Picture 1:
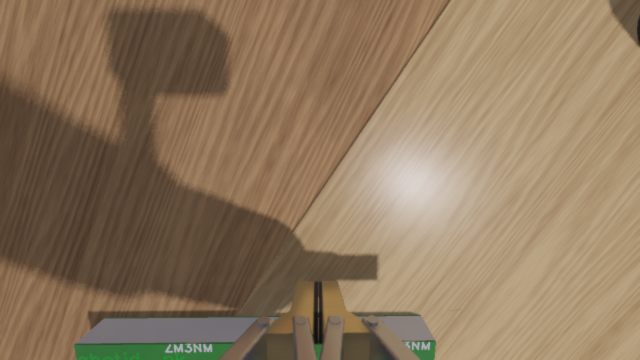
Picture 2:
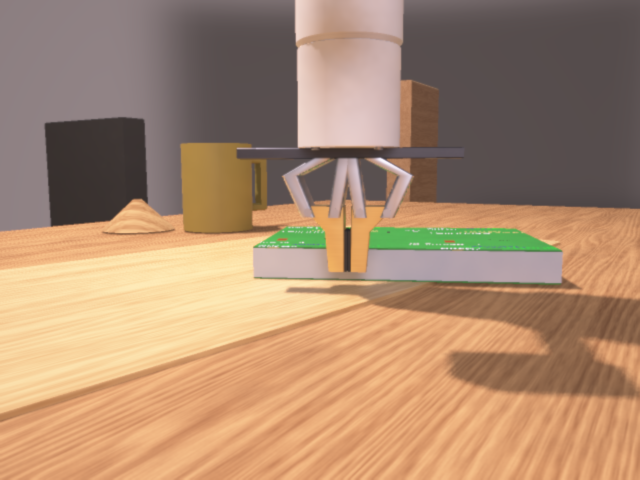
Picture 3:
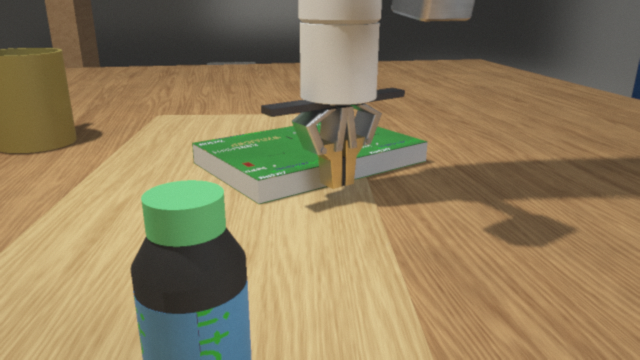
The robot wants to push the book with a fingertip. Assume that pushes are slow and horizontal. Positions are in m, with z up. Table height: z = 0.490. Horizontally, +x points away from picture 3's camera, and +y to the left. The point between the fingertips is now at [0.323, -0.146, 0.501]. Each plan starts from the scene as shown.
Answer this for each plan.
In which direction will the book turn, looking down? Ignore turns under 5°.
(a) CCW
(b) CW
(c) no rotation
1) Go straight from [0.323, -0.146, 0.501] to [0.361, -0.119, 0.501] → b
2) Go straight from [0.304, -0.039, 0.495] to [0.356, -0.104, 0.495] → a
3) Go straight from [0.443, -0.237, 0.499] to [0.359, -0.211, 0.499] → b
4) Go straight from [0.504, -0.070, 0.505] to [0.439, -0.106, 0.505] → c
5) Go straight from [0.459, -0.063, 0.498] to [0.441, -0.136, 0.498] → b
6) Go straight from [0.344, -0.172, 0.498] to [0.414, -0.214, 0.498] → a
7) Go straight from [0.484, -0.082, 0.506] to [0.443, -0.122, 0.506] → b
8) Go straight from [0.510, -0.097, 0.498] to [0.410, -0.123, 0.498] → c
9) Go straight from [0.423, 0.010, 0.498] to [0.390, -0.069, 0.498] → a
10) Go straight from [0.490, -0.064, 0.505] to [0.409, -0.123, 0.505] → c
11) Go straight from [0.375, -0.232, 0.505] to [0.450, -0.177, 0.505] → a
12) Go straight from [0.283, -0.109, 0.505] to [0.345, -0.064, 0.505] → b
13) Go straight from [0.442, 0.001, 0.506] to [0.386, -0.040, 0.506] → a
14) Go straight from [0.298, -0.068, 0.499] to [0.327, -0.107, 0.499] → a
